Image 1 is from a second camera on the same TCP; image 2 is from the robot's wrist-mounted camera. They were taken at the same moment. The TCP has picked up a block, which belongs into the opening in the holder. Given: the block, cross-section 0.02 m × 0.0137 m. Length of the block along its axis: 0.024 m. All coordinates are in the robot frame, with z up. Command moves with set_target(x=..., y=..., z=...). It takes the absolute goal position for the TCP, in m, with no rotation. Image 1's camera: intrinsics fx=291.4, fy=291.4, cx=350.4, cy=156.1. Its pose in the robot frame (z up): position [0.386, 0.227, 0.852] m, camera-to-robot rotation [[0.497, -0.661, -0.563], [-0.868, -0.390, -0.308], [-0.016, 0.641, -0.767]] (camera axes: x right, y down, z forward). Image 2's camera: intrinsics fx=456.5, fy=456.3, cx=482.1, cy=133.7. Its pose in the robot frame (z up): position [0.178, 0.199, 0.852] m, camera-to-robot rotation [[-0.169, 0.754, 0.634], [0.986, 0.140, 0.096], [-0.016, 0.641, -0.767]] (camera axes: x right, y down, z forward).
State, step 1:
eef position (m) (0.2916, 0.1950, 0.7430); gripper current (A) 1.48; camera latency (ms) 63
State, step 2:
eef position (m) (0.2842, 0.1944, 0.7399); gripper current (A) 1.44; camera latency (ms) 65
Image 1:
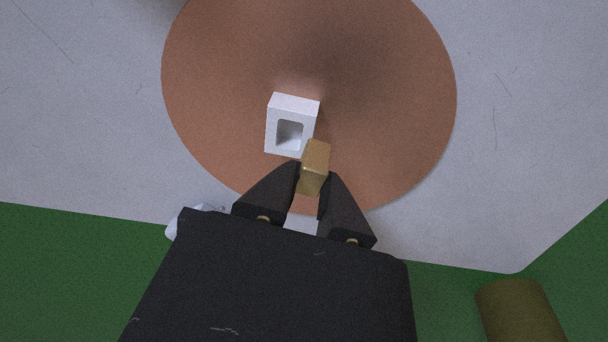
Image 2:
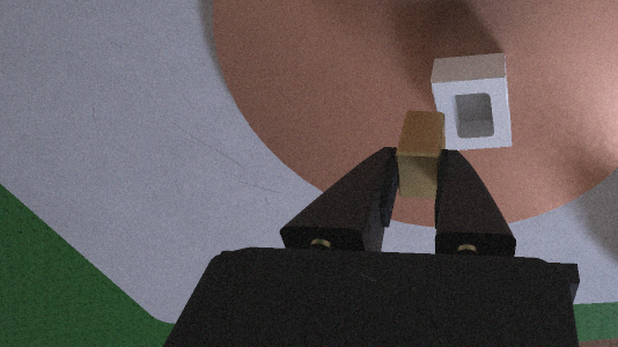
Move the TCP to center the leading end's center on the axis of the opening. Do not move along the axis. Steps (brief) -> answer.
Now at (0.2842, 0.1944, 0.7399)
Move by (-0.0033, 0.0163, 0.0000)
x: 0.2842 - 0.0033 = 0.2809
y: 0.1944 + 0.0163 = 0.2107
z: 0.7399 + 0.0000 = 0.7399
Answer: set_target(x=0.2809, y=0.2107, z=0.7399)
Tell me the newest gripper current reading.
1.44 A
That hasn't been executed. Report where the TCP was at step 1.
(0.2916, 0.1950, 0.7430)
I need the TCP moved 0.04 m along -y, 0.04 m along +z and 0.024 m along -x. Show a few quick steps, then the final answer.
Now at (0.2842, 0.1944, 0.7399)
Move by (-0.0240, -0.0400, 0.0400)
x: 0.2842 - 0.0240 = 0.2602
y: 0.1944 - 0.0400 = 0.1544
z: 0.7399 + 0.0400 = 0.7799
Answer: set_target(x=0.2602, y=0.1544, z=0.7799)
